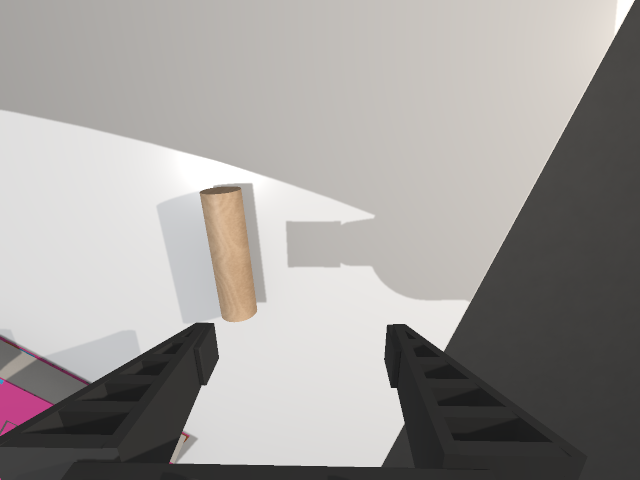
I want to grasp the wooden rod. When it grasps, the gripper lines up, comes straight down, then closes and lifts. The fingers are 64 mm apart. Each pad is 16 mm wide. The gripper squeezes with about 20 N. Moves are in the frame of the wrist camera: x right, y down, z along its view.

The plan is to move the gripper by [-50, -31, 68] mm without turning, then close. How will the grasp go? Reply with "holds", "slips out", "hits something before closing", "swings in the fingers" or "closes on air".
holds

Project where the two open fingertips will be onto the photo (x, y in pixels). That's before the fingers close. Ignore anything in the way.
[170, 252] and [277, 252]

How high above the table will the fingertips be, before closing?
12 mm
